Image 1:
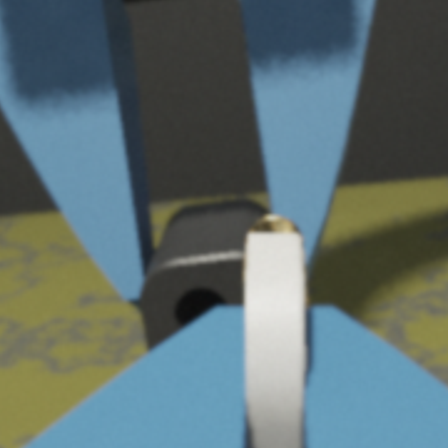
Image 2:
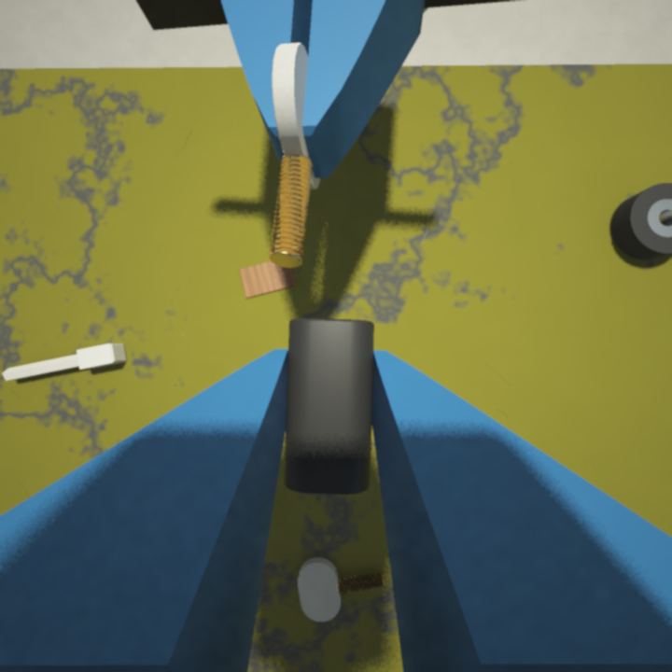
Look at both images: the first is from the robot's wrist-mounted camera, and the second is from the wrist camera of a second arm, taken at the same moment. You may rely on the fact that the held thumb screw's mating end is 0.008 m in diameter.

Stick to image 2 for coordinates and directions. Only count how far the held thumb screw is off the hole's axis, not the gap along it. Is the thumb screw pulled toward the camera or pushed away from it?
pulled

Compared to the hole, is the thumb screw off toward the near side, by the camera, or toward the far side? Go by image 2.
Toward the near side, 13 mm.

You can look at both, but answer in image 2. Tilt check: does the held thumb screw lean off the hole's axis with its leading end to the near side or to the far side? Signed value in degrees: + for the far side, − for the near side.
-9

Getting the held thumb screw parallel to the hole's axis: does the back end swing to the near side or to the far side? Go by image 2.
near side

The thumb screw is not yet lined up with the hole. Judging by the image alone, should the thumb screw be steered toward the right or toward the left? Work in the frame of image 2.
Toward the right

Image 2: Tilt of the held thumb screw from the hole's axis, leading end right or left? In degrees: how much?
4° left

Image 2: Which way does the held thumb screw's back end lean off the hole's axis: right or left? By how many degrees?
4° right
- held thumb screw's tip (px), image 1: (275, 240)
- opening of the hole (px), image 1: (201, 313)
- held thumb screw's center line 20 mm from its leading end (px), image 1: (275, 310)
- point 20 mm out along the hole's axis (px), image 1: (193, 362)
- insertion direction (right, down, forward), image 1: [-0.06, -0.32, 0.95]
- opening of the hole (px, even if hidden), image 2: (338, 321)
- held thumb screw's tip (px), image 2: (285, 261)
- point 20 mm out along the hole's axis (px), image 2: (340, 250)
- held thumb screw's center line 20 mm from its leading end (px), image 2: (294, 186)
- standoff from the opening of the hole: 13 mm
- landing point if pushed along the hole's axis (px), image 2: (283, 315)
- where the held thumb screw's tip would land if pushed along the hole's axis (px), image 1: (272, 219)
